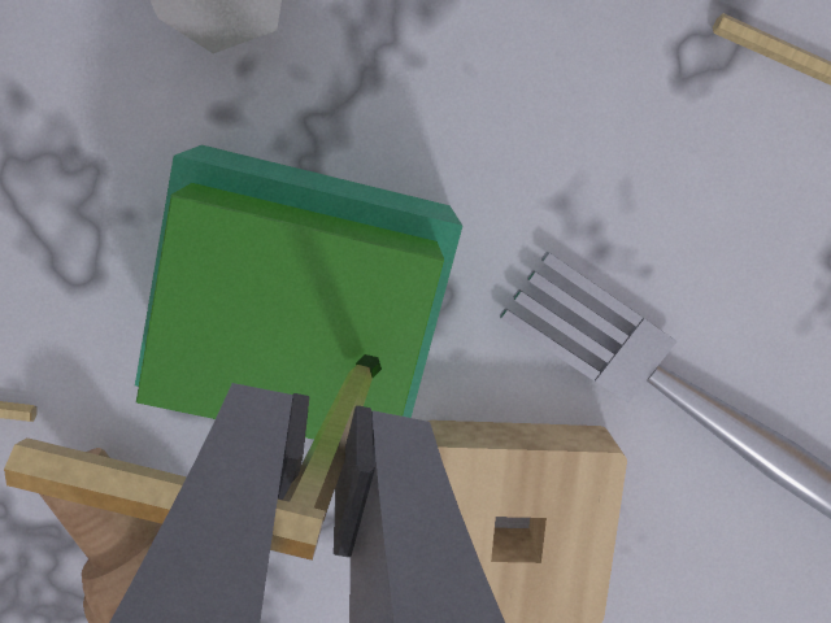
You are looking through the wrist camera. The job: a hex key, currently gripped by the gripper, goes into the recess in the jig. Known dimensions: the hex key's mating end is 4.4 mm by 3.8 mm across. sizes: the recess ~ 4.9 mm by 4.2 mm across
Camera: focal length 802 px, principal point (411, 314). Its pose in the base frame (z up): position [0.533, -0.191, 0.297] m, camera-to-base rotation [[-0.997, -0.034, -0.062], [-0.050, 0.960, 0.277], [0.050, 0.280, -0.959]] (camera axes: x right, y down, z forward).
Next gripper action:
Swing the hex key's back end 4° right and 10° farther from the camera, pivoting on its tip. Shift the hex key 1.5 mm right and 0.6 mm closer to the camera. Then push it straight in.

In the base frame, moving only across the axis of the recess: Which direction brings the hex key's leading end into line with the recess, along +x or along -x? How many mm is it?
1.4 mm -x

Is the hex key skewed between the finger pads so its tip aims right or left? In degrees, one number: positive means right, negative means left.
8

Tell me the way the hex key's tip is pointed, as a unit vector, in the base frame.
[-0.07, 0.17, -0.98]

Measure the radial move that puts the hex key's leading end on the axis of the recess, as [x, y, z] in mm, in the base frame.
[-1.4, -0.7, 0.0]

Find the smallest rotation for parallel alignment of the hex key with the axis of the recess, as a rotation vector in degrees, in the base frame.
[-10, -4, 0]
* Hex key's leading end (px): (360, 375)
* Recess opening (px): (368, 366)
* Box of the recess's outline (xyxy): [356, 354, 381, 378]
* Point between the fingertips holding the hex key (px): (322, 440)
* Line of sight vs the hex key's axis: 12°
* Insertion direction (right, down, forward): [-0.05, -0.28, 0.96]
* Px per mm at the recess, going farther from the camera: 5.2
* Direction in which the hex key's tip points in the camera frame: [0.02, -0.11, 0.99]
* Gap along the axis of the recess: 3.2 mm
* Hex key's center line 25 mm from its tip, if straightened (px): (358, 436)
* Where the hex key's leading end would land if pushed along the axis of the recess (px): (360, 369)
